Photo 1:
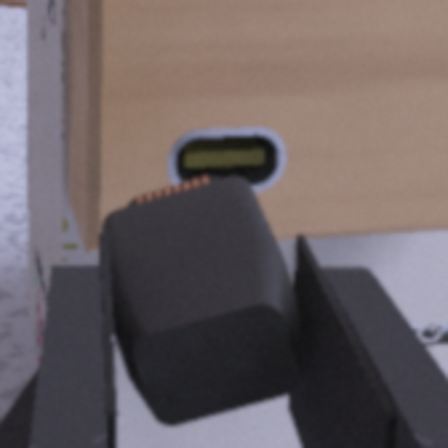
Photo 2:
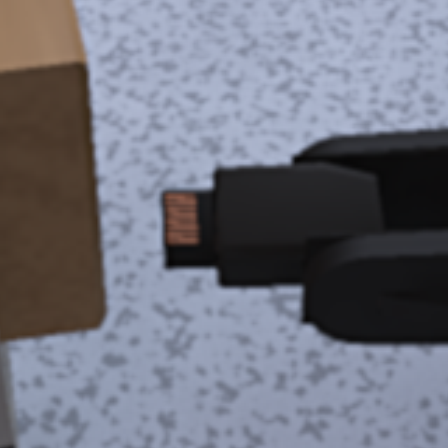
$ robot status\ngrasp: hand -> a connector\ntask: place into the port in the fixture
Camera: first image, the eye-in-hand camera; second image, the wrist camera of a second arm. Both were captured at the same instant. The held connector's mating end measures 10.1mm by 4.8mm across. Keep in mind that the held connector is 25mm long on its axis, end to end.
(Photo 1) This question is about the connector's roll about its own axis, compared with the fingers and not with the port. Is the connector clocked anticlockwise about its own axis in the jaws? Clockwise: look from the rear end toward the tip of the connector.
yes

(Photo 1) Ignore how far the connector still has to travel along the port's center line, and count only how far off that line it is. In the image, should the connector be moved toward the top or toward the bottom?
Top

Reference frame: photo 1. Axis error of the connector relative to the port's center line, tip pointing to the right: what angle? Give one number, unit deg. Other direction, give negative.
+9

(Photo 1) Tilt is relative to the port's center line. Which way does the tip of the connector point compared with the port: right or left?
Right

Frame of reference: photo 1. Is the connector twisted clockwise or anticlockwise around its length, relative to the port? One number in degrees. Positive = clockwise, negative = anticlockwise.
-17

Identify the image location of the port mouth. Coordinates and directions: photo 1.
(227, 161)

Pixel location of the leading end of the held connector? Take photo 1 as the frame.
(178, 208)

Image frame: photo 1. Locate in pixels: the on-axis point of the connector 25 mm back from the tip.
(216, 363)

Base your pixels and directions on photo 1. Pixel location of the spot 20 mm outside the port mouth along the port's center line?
(302, 250)

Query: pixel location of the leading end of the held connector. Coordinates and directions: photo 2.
(162, 229)

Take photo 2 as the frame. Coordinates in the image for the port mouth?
(89, 193)

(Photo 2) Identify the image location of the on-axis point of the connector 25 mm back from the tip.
(374, 222)

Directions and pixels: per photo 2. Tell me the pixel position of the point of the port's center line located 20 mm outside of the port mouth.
(249, 172)

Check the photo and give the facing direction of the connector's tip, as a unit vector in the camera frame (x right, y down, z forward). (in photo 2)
[-1.00, 0.03, 0.06]

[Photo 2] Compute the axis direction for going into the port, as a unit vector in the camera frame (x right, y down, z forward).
[-0.99, 0.13, -0.06]

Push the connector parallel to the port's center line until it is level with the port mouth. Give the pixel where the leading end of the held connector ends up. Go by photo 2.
(97, 238)

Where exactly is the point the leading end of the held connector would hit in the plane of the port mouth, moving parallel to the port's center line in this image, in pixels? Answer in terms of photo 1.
(159, 177)
